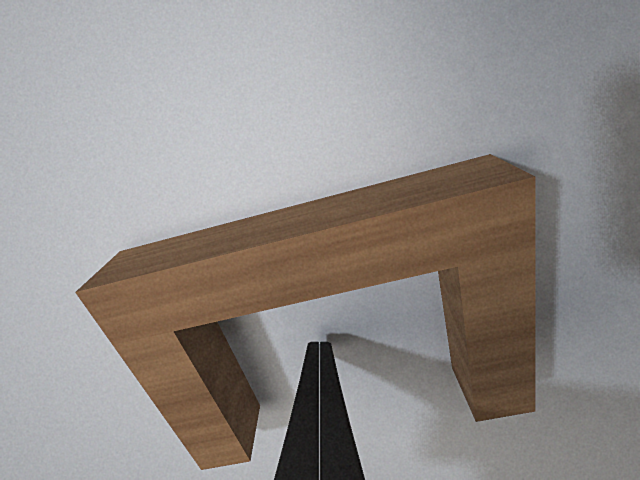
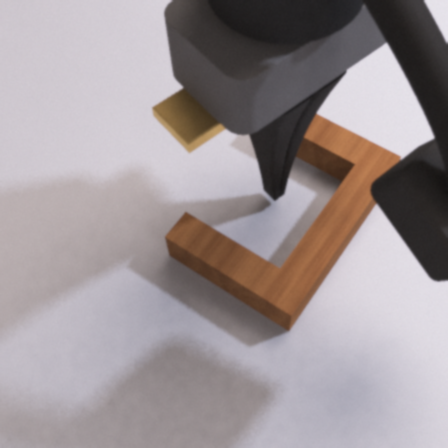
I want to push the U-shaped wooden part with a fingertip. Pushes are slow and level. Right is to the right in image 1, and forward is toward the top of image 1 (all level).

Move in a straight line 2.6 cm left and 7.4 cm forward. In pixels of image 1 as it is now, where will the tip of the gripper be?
[191, 81]

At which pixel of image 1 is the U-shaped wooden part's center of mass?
[319, 306]

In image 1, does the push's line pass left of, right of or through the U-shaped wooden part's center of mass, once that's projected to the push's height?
Left of it

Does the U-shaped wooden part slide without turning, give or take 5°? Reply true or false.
false

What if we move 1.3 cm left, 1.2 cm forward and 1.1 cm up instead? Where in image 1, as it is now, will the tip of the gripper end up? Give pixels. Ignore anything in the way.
[267, 346]
